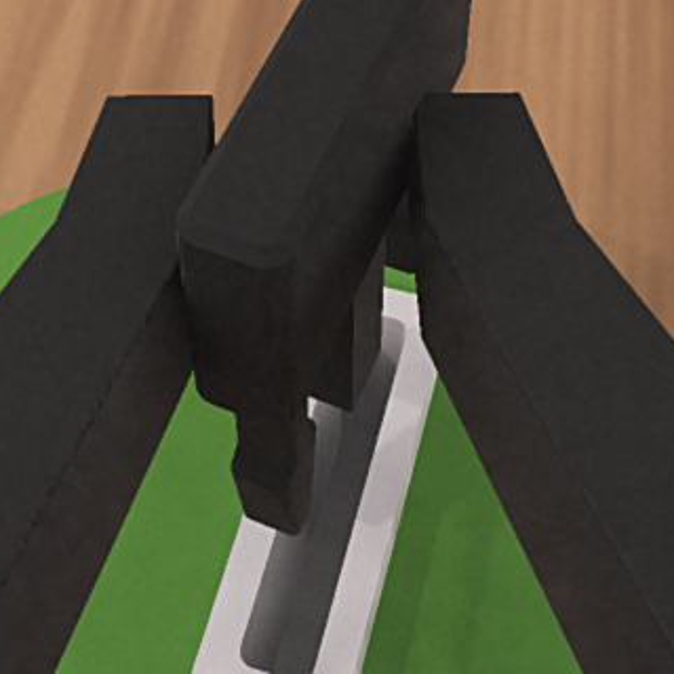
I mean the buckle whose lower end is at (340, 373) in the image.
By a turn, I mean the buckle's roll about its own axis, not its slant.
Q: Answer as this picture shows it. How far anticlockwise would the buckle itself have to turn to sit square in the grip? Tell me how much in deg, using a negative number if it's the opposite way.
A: 23

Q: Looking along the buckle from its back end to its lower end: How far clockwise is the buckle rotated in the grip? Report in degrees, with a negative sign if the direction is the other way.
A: 23

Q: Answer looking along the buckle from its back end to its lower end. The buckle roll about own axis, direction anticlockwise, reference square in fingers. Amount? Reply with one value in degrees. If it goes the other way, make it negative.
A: -23

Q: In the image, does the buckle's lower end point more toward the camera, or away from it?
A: Away
